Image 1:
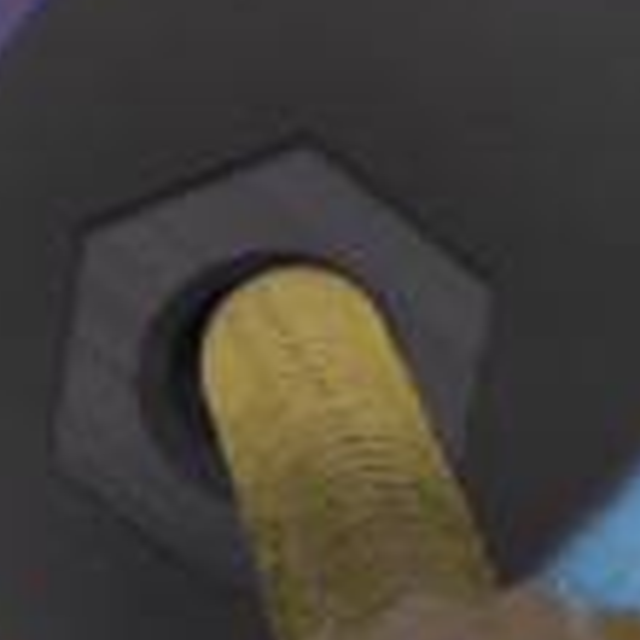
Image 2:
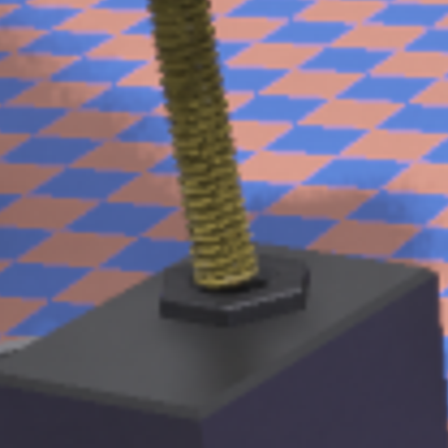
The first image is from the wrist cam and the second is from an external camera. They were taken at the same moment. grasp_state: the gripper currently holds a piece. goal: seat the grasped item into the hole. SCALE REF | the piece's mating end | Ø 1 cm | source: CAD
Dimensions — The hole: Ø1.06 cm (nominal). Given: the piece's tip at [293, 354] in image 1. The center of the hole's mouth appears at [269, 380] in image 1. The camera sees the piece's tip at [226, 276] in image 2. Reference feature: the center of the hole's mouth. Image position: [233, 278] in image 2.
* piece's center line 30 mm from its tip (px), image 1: [377, 588]
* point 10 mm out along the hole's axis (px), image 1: [281, 440]
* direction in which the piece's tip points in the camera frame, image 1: [0.01, -0.46, 0.89]
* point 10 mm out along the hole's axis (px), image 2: [226, 216]
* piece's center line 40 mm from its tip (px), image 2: [180, 17]
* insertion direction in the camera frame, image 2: [0.06, 0.88, 0.48]
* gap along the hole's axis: 1.1 mm
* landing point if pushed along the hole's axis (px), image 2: [226, 283]
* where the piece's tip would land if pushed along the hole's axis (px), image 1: [292, 348]
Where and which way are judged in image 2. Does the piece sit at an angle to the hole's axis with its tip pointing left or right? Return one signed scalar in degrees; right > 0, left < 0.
3
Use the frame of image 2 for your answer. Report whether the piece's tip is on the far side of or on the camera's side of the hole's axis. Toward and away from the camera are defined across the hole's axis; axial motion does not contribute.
camera's side
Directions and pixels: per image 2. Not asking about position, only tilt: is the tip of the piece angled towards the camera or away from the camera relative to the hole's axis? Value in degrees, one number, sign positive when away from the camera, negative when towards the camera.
-3
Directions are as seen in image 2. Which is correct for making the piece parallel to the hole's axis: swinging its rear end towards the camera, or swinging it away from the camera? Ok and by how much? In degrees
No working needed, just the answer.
towards, 3 degrees
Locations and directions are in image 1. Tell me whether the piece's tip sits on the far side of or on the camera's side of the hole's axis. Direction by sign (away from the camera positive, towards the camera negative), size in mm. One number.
-1.5
